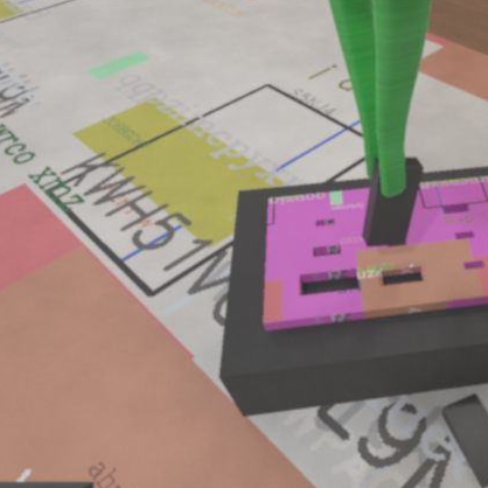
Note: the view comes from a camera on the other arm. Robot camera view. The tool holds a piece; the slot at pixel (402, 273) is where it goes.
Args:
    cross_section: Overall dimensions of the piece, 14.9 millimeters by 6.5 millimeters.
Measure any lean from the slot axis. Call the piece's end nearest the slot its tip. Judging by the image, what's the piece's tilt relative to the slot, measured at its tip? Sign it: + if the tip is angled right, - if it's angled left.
-12°

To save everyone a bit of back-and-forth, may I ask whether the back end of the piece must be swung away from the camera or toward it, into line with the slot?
Toward

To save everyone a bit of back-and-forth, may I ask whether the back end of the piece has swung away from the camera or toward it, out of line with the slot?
Away

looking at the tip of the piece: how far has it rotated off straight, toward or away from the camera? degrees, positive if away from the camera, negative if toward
-7°

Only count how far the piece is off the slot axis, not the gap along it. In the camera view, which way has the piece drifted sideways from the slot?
To the left

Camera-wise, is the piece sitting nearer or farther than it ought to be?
farther

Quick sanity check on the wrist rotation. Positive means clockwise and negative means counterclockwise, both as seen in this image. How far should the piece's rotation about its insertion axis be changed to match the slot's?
11°

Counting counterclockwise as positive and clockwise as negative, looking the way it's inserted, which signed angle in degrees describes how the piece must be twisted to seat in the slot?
-11°

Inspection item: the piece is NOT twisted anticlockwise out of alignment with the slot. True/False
False

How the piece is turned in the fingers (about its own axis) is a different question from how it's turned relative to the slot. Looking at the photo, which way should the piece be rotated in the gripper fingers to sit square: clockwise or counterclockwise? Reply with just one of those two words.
counterclockwise
